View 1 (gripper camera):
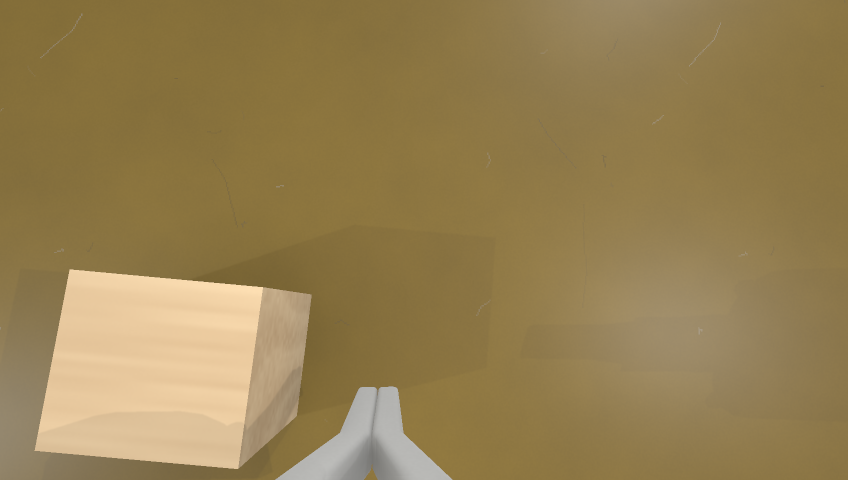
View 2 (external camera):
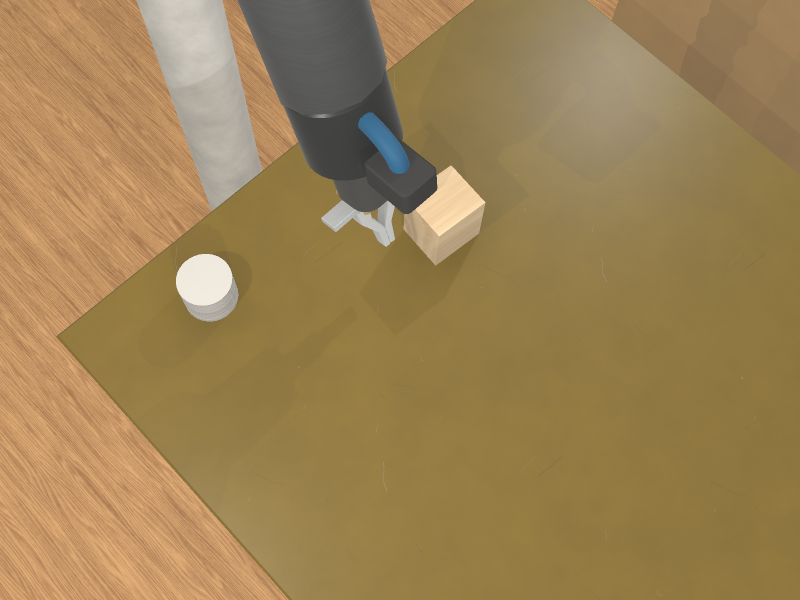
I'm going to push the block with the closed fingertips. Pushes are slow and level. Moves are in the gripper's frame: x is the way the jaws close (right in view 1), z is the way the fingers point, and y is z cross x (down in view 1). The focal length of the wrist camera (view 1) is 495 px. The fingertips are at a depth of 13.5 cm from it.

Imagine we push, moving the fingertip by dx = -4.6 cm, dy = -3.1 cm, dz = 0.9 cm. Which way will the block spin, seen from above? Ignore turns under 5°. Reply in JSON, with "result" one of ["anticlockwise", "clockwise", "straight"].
{"result": "anticlockwise"}

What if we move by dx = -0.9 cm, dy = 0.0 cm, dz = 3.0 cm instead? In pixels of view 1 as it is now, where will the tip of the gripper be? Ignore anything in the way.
(356, 361)
